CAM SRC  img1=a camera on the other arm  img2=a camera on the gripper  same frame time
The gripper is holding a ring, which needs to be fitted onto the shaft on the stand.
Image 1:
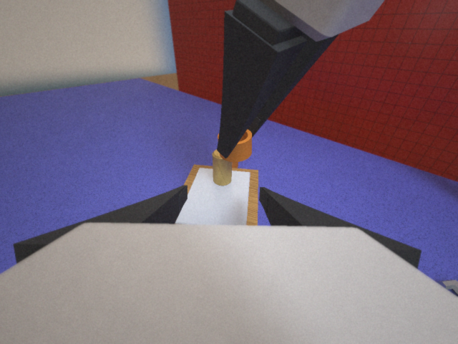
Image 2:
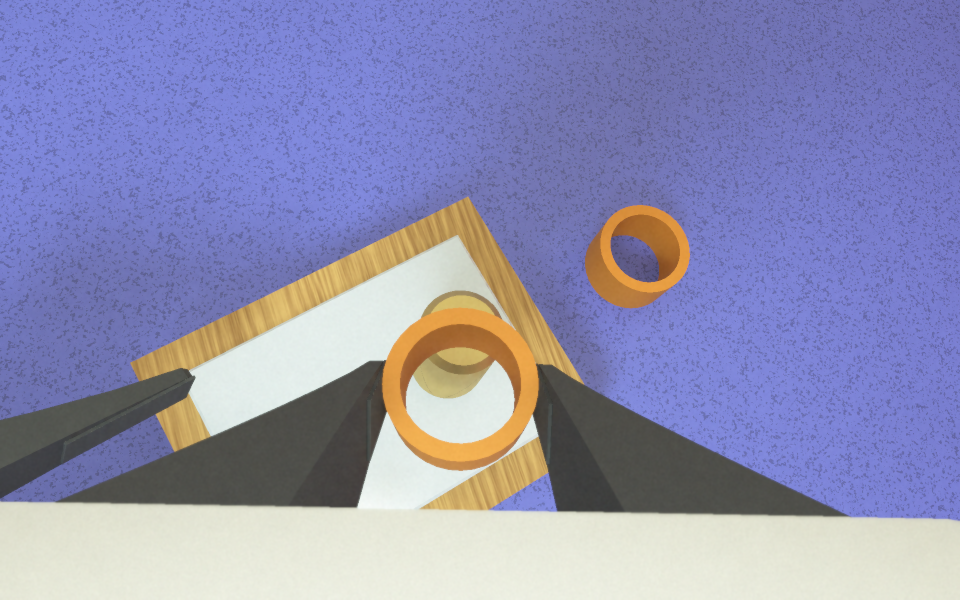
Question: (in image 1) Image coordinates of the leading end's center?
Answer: [235, 152]

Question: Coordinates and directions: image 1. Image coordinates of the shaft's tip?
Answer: [222, 152]

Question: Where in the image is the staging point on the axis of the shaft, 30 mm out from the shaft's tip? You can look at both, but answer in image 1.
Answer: [222, 127]

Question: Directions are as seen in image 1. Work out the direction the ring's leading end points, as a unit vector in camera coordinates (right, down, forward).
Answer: [0.07, 0.76, 0.64]

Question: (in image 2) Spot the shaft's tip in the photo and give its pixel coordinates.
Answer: [463, 329]

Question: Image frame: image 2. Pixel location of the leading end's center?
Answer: [460, 399]

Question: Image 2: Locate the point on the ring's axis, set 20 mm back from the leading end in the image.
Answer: [460, 382]

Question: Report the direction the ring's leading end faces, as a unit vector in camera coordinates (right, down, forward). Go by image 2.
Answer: [-0.03, 0.30, 0.95]

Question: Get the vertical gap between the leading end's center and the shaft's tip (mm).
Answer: 7.7 mm

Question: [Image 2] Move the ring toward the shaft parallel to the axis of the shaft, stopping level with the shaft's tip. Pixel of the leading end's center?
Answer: [456, 404]

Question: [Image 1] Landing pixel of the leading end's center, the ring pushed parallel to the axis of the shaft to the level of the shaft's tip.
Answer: [235, 158]

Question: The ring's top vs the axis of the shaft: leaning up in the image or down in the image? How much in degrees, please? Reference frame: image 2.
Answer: up, 1°

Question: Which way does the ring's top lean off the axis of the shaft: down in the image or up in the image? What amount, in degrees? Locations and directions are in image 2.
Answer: up, 1°

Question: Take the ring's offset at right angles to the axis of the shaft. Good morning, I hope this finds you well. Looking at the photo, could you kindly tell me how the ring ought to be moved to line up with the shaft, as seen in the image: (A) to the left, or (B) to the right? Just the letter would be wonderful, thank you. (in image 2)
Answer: B

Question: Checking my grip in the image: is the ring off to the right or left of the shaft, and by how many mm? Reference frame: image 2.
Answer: Left, 1.5 mm

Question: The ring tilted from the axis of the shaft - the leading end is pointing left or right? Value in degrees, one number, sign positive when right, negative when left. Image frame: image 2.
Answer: 7

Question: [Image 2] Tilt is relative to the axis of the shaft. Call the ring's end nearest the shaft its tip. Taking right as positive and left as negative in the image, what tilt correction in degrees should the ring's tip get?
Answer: -7°

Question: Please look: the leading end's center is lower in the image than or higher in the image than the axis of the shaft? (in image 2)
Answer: lower
